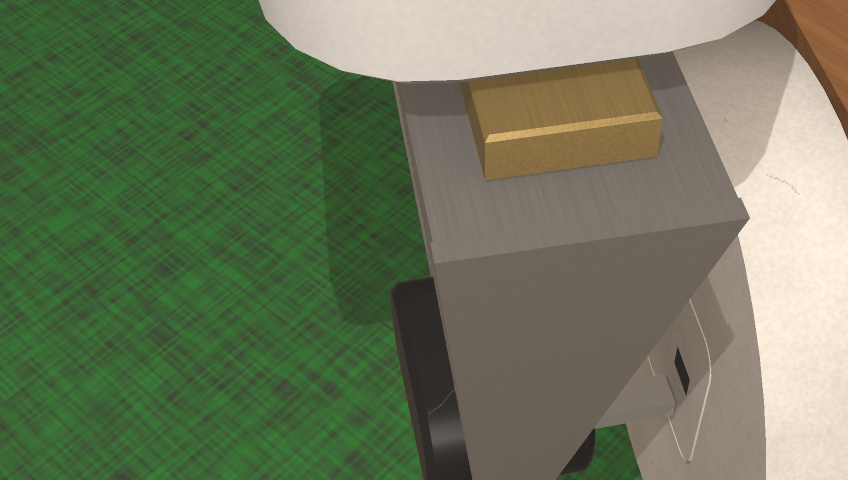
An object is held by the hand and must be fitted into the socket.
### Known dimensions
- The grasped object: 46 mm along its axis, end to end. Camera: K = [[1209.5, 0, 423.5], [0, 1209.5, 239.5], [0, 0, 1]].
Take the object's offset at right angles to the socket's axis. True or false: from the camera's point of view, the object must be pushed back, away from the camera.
False
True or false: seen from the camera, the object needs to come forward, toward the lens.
True
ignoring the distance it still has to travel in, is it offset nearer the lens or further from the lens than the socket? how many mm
further from the lens, 4.3 mm
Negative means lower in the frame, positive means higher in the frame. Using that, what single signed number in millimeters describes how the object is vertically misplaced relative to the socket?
-3.9 mm
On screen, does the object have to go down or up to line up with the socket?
Up
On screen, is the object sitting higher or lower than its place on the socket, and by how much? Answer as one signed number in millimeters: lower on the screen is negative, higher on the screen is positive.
-3.9 mm
